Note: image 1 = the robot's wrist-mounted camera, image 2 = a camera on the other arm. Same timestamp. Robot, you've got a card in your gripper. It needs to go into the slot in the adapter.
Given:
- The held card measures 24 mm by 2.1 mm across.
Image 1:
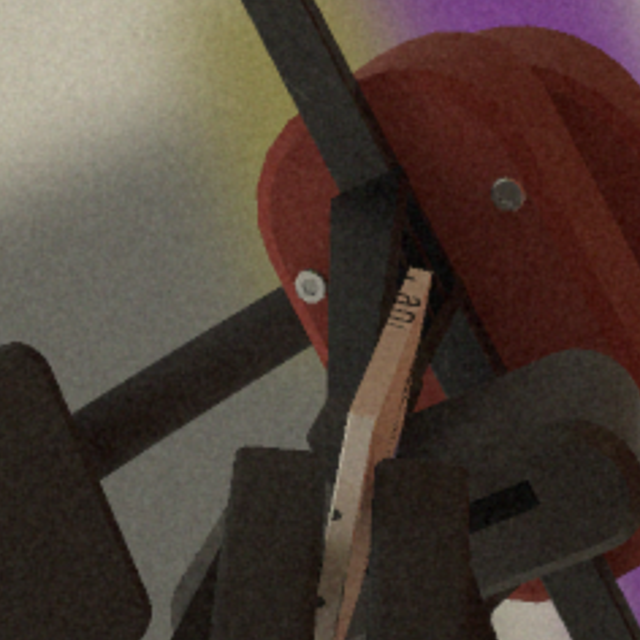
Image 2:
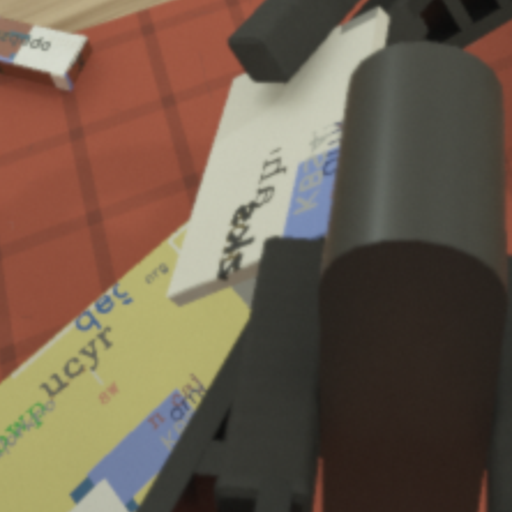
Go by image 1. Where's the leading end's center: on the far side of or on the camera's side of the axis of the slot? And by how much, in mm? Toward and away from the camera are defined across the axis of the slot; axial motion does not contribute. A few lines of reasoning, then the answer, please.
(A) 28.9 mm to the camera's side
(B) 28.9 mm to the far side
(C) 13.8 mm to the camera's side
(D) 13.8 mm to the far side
Image 1: leading end at (399, 385), slot at (421, 537)
Image 2: leading end at (256, 269), slot at (398, 252)
Let g be the gap along the axis, d the offset away from image 1's camera, and s the offset to the right in image 1
s ≈ -6.9 mm
In image 1 it looks -12.2 mm out along the axis: 0.48 g + 0.87 d + 0.05 s = -12.2
In image 2 it looks -2.9 mm out along the axis: 0.81 g + 0.43 d - 0.4 s = -2.9
Solving: g = 0.3 mm, d = -13.8 mm
=> C
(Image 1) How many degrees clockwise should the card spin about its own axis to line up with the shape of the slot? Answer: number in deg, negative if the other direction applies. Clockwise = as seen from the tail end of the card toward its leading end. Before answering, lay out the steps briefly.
Across its leading end, its midline runs from (388, 382) to (409, 388)
Matched to the slot, that would run from (394, 376) to (404, 395)
So it's rolled about 51° counterclockwise
=> 51
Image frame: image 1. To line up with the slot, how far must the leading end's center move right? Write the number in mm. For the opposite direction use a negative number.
6.9
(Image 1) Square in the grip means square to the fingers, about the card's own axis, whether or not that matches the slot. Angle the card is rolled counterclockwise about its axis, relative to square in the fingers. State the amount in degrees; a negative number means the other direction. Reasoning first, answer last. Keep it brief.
Across its leading end, its midline runs from (388, 382) to (409, 388)
Square in the fingers, that would run from (388, 384) to (409, 387)
So it's rolled about 7° clockwise
=> -7
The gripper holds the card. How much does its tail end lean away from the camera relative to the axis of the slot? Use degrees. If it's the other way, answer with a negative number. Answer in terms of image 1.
1
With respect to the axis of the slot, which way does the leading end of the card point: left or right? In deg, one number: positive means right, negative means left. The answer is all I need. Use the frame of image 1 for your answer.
-1
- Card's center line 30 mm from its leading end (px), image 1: (339, 551)
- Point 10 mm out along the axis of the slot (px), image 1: (405, 592)
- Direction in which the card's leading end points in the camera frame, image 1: [0.22, -0.11, 0.97]
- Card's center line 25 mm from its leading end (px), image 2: (299, 89)
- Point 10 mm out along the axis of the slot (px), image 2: (405, 171)
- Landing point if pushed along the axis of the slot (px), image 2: (255, 273)
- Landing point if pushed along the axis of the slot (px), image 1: (399, 383)
